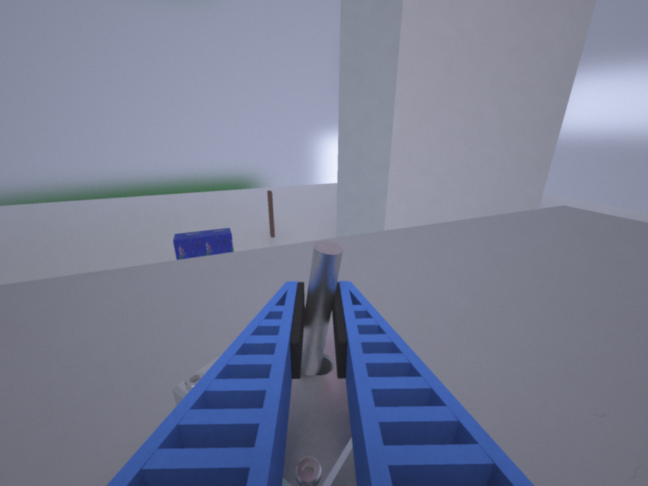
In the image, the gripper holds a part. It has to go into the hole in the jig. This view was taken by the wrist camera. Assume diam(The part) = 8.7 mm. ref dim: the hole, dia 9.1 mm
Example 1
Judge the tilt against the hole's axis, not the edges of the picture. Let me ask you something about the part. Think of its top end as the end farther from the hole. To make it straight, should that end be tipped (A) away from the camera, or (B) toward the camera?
A
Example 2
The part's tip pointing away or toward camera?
away
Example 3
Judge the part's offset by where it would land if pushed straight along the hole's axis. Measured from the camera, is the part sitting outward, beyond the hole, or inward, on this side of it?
Inward
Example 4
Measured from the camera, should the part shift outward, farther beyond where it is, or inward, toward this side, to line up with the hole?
Outward
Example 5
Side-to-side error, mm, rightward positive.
-4 mm
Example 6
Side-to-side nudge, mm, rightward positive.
4 mm
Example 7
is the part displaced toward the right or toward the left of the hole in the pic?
toward the left
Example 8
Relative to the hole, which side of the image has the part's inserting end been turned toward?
Left
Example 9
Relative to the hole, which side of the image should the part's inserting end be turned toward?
Right
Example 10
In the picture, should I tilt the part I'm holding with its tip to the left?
No
